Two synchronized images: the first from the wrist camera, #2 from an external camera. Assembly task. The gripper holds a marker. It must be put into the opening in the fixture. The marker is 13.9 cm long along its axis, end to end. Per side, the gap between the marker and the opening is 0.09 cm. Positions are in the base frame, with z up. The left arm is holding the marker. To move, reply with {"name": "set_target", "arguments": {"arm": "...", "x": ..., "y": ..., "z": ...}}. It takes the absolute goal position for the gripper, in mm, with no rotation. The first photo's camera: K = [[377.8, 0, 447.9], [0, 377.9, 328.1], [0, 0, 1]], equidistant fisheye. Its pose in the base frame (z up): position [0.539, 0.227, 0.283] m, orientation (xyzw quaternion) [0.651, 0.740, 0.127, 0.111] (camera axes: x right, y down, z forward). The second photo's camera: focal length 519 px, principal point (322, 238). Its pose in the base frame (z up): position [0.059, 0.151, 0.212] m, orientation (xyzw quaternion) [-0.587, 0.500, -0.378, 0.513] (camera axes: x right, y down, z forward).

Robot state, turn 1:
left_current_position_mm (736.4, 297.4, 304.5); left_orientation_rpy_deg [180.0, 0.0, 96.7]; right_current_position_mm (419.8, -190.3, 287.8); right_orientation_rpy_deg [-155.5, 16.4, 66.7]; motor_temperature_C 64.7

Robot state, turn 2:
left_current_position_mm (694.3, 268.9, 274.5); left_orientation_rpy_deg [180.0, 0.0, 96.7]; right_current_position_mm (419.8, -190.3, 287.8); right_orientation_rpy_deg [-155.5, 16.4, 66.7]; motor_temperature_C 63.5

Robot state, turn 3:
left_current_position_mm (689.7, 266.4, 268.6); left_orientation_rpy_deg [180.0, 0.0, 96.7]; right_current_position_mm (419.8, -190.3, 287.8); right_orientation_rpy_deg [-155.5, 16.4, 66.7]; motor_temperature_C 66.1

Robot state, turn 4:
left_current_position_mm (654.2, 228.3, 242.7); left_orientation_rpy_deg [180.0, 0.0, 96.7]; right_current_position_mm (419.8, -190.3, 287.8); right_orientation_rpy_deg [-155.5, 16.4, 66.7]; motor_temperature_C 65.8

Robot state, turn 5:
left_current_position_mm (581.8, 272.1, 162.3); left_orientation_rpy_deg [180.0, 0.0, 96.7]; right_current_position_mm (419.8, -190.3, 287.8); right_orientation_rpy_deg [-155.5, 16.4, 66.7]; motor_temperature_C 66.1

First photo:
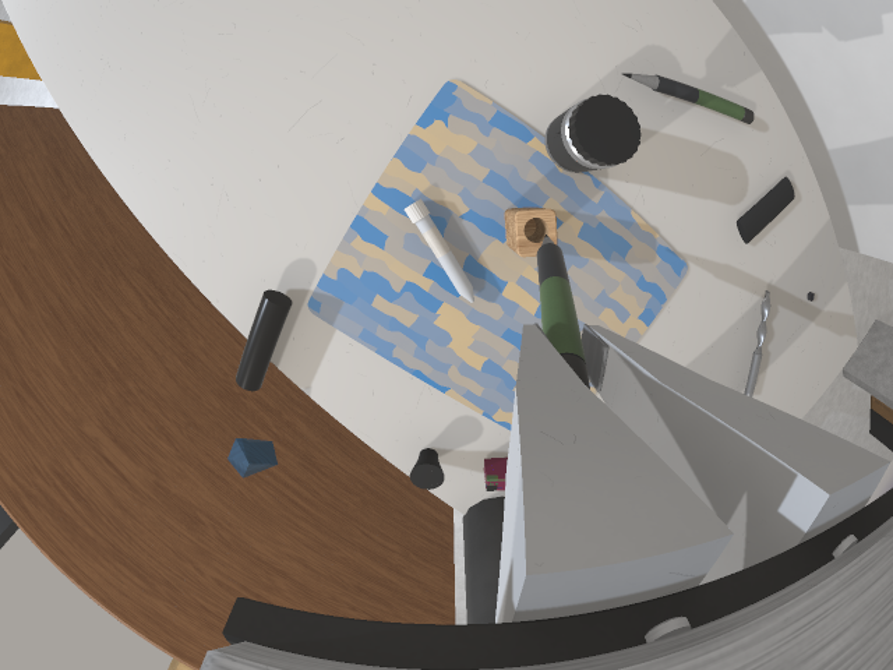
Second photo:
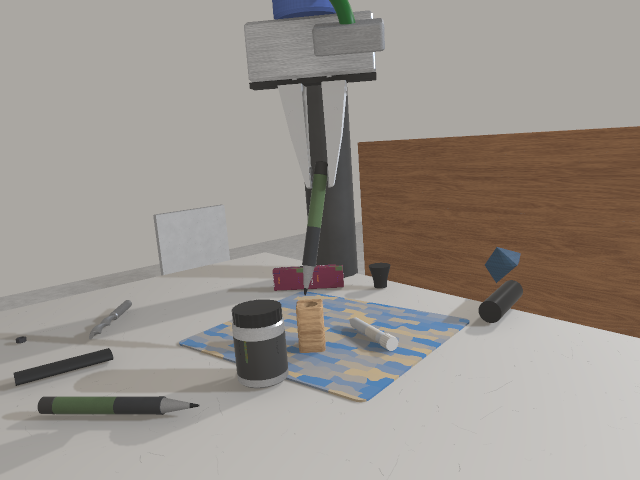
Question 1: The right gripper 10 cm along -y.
{"name": "set_target", "arguments": {"arm": "right", "x": 419.8, "y": -290.3, "z": 287.8}}

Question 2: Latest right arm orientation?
[-155.5, 16.4, 66.7]
